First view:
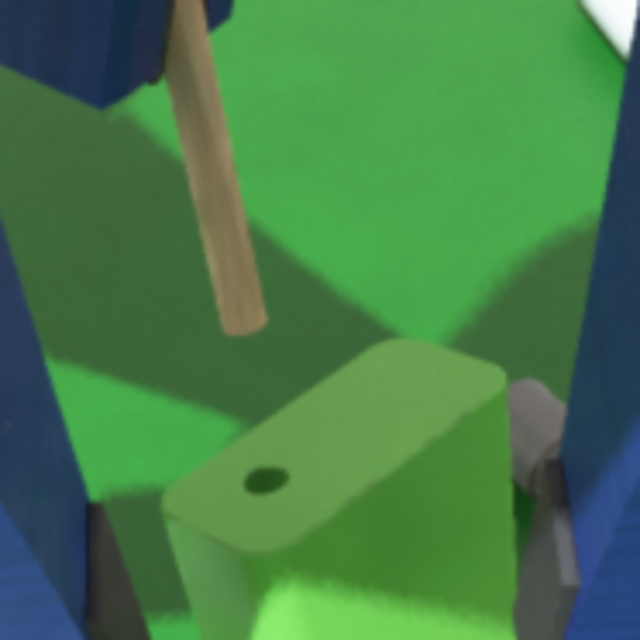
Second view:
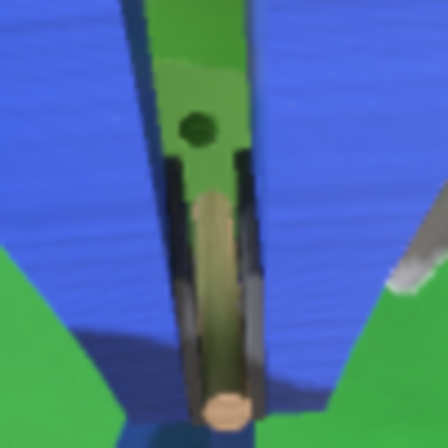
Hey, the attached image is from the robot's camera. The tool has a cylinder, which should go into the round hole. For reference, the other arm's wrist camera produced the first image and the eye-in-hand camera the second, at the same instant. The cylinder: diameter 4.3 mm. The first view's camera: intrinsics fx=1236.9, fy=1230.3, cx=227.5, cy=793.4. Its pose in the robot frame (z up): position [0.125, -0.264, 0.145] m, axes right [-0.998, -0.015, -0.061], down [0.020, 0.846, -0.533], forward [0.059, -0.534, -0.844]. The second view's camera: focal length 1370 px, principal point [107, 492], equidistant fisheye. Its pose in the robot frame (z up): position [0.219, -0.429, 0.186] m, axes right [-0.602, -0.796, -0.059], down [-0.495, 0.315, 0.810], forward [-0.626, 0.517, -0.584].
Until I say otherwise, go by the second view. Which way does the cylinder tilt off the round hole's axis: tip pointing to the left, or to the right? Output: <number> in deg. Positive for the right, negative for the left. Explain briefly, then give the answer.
Tip at [211, 206]
30 mm back along its center line: [223, 357]
If it were straight, that would be at [223, 358]
The difference has a component of 0.2 px to the right
At about 10.15 px/mm, that's 0.2 / 10.15 = 0.0 mm
Its rear end leans asin(0.0 / 30) = 0° that way
=> 0
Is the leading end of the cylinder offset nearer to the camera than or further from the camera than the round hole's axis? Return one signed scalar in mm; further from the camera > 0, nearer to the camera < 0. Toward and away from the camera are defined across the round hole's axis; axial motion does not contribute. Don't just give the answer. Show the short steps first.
The second view: tip at [211, 206], round hole at [198, 130]
The first view: tip at [244, 324], round hole at [265, 479]
Let g be the gap along the axis, d the offset away from the second view's camera, and s the offset to the right in the second view
s ≈ 0.8 mm
In the second view it looks 9.0 mm out along the axis: 0.45 g + 0.89 d = 9.0
In the first view it looks 15.0 mm out along the axis: 0.83 g - 0.34 d + 0.43 s = 15.0
Solving: g = 18.1 mm, d = 1.0 mm
=> 1.0
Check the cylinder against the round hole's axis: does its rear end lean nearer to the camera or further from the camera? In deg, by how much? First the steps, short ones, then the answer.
Tip at [211, 206]
30 mm back along its center line: [223, 357]
If it were straight, that would be at [223, 358]
The difference has a component of 1.0 px nearer to the camera
At about 8.2 px/mm, that's 1.0 / 8.2 = 0.1 mm
Its rear end leans asin(0.1 / 30) = 0° that way
=> 0°
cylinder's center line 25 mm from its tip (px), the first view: [184, 47]
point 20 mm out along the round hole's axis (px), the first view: [227, 308]
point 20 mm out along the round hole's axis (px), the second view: [204, 208]
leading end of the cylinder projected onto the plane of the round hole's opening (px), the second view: [205, 137]
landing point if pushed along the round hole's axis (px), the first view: [277, 476]
